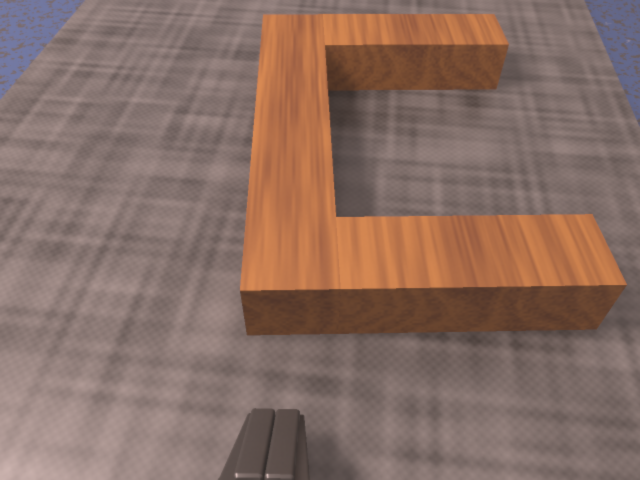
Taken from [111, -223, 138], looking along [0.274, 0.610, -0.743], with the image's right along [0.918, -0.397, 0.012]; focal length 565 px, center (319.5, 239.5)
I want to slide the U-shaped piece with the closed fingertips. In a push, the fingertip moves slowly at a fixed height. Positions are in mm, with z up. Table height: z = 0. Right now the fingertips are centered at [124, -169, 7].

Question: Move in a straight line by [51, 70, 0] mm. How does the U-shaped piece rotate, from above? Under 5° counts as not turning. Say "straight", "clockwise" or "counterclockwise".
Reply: straight

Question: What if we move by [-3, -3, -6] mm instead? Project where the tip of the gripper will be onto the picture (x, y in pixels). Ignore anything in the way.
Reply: [270, 465]

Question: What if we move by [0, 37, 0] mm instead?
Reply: [229, 320]

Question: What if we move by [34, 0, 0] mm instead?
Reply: [402, 387]

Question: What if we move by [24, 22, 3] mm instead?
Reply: [329, 327]
